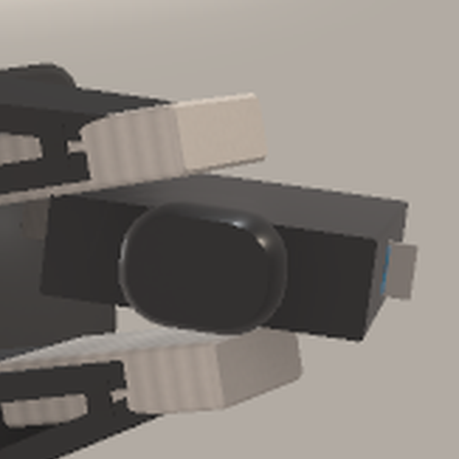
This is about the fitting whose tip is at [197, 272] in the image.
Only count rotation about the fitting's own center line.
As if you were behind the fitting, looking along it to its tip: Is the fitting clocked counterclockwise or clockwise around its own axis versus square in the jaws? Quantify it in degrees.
Counterclockwise, 16.9°
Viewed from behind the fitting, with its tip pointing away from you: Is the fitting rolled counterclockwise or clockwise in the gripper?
Counterclockwise
